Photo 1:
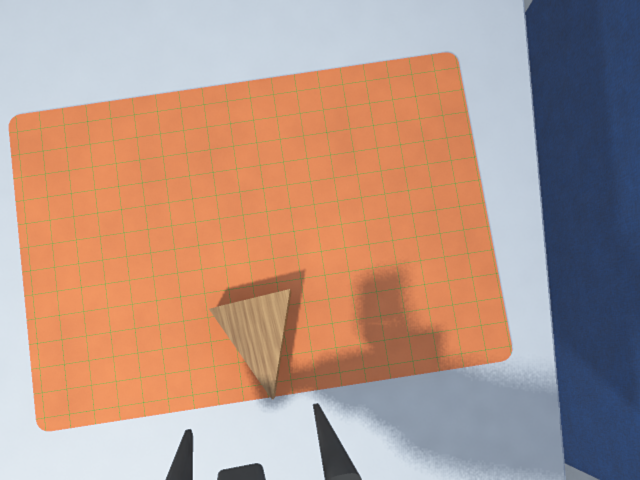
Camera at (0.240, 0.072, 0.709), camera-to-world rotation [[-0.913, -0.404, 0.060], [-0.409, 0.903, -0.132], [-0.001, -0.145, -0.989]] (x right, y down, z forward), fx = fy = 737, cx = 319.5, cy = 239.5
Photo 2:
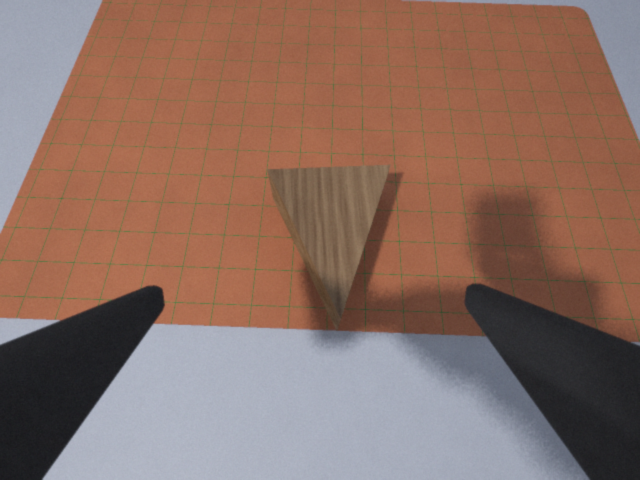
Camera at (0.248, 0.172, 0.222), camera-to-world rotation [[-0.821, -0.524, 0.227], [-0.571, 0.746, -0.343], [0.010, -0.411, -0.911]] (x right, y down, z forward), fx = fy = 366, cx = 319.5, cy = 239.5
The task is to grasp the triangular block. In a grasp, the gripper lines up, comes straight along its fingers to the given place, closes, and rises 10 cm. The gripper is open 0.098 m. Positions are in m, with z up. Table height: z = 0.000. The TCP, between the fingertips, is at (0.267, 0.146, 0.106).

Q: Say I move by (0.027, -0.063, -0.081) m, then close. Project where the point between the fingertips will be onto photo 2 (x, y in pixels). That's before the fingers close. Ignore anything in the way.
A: (338, 223)

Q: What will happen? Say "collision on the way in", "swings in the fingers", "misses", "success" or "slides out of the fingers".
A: success

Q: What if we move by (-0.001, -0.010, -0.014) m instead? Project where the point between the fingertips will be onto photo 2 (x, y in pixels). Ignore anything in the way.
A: (334, 285)

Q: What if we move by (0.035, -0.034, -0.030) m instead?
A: (295, 211)
